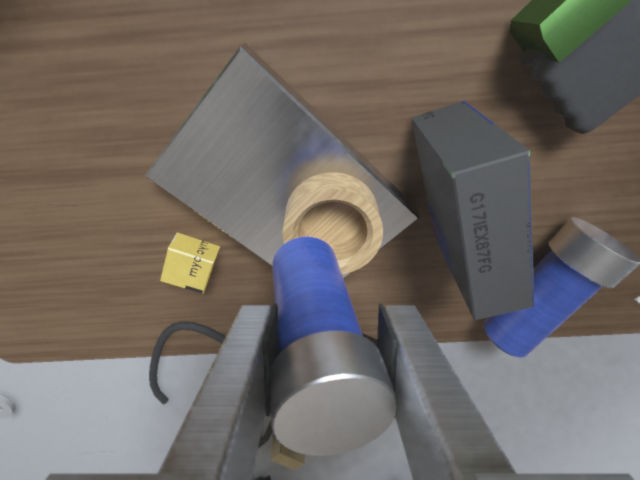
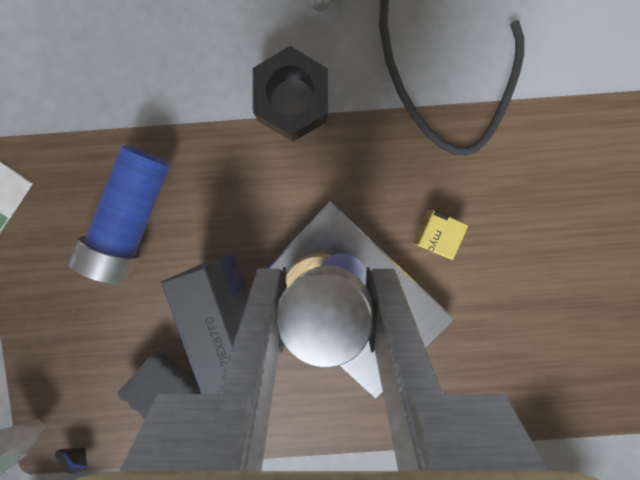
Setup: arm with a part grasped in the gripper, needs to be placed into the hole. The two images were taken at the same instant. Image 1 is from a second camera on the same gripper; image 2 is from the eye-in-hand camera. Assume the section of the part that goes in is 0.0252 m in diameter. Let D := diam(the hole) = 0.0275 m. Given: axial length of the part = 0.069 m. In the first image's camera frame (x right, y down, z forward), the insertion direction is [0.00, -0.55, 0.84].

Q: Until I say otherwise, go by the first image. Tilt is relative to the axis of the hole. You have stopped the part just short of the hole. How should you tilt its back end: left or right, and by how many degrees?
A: Left, 9°
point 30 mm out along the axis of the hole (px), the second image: [319, 310]
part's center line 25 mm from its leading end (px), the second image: [337, 289]
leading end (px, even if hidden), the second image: [342, 277]
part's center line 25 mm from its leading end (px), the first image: [312, 302]
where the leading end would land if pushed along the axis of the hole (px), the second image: [341, 276]
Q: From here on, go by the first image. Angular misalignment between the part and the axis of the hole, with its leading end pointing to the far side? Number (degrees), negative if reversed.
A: 2
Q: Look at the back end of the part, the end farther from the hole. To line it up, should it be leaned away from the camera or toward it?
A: Away
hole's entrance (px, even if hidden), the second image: [319, 294]
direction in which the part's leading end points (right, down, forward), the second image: [0.15, -0.11, 0.98]
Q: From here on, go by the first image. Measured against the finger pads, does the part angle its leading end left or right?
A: left
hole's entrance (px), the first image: [332, 235]
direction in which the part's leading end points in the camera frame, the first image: [-0.15, -0.52, 0.84]
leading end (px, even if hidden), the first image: [304, 261]
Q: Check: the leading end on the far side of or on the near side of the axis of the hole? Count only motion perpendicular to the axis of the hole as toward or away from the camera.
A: far side
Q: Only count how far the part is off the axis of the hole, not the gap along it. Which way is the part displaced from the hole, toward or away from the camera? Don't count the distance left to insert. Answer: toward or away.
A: away
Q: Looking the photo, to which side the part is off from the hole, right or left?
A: Left
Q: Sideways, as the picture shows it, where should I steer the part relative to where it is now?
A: Further right
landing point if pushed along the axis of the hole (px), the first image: [304, 255]
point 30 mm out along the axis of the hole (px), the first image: [335, 285]
